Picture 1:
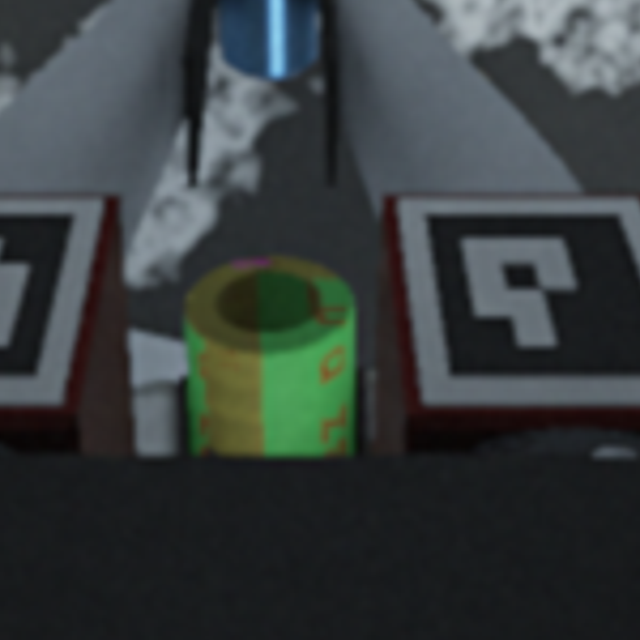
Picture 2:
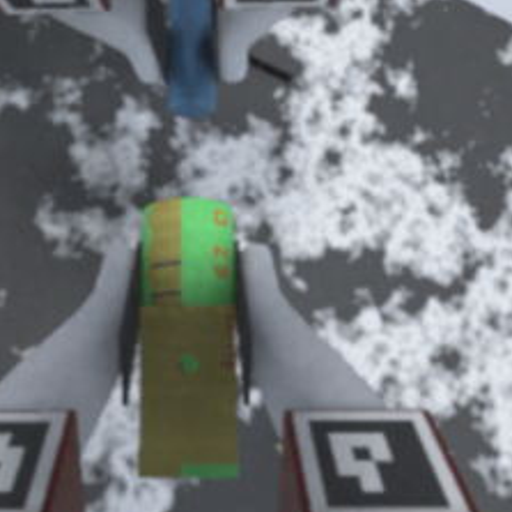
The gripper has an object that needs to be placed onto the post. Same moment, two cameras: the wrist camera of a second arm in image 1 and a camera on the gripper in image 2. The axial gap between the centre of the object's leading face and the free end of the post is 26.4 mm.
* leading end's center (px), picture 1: [268, 300]
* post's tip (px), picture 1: [268, 61]
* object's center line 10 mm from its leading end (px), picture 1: [270, 378]
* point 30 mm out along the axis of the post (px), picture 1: [271, 279]
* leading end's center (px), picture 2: [188, 212]
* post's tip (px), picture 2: [191, 112]
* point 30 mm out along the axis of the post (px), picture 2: [191, 235]
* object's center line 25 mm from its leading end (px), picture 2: [188, 328]
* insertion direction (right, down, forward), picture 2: [0.00, -0.97, 0.24]
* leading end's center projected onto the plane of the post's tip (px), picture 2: [188, 98]
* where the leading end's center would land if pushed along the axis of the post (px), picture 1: [266, 97]

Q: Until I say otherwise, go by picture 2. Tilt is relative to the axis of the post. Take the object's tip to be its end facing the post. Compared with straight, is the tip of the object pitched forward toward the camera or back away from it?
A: The tip is pitched back away from the camera.

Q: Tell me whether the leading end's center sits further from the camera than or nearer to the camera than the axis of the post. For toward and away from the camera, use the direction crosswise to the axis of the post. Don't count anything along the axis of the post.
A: nearer
